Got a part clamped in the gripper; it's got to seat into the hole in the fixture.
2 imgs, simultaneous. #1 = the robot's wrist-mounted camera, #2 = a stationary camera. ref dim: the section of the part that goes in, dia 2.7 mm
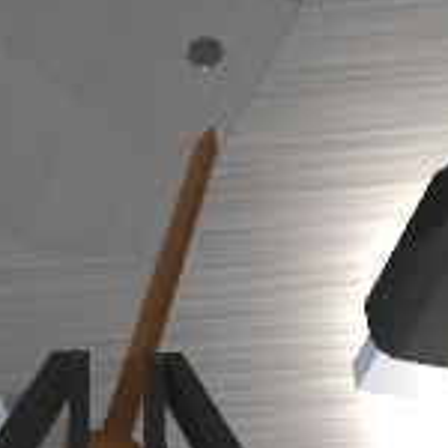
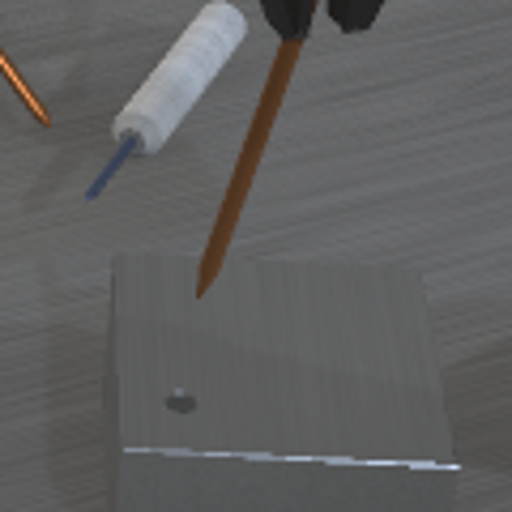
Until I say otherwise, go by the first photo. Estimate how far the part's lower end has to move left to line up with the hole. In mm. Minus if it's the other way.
0.2

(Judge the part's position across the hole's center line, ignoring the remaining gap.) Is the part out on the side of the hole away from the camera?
No

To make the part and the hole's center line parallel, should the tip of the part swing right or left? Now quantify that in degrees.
Left, 12 degrees

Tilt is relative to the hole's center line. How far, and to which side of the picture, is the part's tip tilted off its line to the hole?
12° to the right

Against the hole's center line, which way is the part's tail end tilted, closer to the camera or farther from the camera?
Closer
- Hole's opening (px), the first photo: (205, 53)
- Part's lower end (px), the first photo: (212, 128)
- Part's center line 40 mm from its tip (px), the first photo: (134, 375)
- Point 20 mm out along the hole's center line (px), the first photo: (212, 151)
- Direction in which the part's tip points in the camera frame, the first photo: [0.22, -0.71, 0.67]
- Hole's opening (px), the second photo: (181, 402)
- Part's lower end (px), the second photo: (198, 297)
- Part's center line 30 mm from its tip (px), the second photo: (270, 99)
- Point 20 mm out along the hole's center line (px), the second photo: (194, 277)
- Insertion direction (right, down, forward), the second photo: [-0.03, 0.85, 0.52]
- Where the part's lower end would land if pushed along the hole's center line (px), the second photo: (186, 409)
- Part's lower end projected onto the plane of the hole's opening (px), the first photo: (205, 41)

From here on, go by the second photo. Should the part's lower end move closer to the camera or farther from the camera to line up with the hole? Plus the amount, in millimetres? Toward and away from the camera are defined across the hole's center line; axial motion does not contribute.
Farther, 1.5 mm

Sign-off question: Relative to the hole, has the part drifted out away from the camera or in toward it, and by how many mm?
In toward the camera, 1.5 mm
